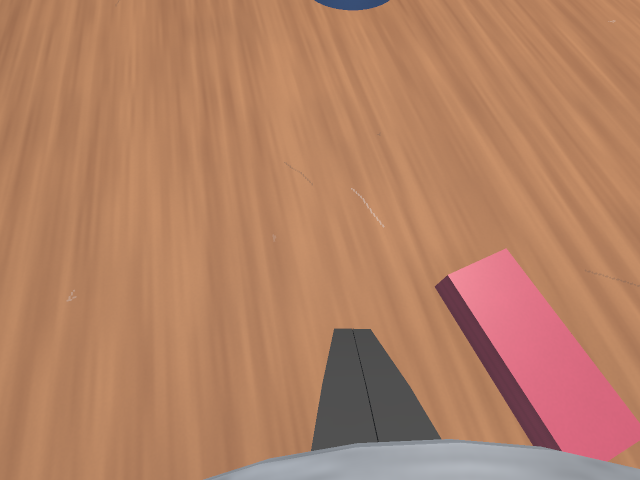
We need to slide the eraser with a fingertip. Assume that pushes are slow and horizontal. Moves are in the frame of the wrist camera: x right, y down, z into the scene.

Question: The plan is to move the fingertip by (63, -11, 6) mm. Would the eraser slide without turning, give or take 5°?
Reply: No.

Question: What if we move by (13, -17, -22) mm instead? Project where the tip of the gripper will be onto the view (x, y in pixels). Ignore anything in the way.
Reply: (416, 302)

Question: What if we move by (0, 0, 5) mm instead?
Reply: (349, 337)

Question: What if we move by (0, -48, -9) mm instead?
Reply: (354, 182)
